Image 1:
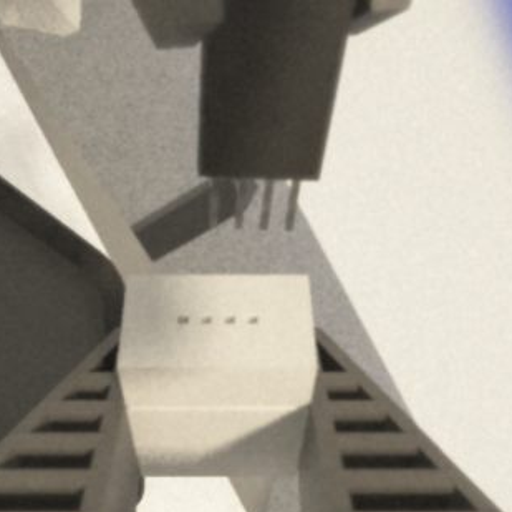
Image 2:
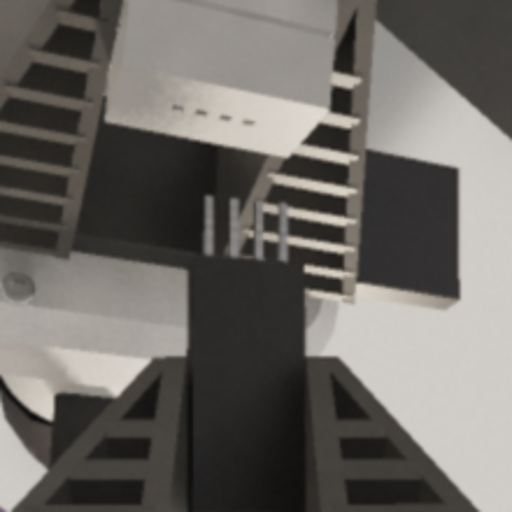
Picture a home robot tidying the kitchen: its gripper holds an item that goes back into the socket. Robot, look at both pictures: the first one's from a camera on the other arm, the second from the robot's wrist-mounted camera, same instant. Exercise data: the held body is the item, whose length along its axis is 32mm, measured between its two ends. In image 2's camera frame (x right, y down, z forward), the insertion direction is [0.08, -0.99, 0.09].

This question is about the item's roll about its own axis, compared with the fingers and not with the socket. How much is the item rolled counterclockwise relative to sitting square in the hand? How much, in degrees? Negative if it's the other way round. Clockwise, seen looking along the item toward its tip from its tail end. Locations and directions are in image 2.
-15
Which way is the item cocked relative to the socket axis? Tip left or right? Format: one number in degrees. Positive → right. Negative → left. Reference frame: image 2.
-5
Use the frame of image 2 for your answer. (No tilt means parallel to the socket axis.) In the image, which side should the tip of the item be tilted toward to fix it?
Right
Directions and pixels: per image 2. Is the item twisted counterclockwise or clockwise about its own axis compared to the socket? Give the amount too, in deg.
2° counterclockwise
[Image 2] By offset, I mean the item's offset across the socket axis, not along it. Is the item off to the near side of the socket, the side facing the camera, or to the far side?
near
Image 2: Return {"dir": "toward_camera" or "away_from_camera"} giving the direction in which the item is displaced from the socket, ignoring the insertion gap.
{"dir": "toward_camera"}
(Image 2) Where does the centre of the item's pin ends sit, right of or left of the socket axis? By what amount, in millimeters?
4.1 mm right
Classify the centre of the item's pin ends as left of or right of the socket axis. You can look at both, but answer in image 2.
Right
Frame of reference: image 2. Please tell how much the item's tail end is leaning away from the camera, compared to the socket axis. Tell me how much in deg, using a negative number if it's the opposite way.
-4
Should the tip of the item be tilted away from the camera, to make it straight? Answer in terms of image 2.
No
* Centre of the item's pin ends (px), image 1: [250, 227]
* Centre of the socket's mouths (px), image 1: [217, 318]
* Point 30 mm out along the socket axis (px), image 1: [214, 43]
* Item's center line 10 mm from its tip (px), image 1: [261, 134]
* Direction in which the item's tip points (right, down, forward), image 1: [-0.06, 0.62, 0.78]
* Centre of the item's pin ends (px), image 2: [246, 201]
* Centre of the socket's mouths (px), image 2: [212, 115]
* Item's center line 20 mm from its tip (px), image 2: [246, 396]
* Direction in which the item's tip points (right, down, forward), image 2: [0.00, -0.99, 0.15]
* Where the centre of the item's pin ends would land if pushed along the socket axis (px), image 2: [253, 108]
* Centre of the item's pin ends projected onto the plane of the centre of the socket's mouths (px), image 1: [247, 294]
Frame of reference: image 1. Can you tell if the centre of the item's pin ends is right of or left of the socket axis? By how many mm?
3.3 mm right
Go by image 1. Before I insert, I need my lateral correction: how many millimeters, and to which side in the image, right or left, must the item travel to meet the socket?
3.3 mm, left
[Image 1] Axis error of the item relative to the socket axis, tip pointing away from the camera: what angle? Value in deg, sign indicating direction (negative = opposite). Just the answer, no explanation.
-5
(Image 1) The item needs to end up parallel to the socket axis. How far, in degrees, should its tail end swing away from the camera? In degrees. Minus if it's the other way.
-5
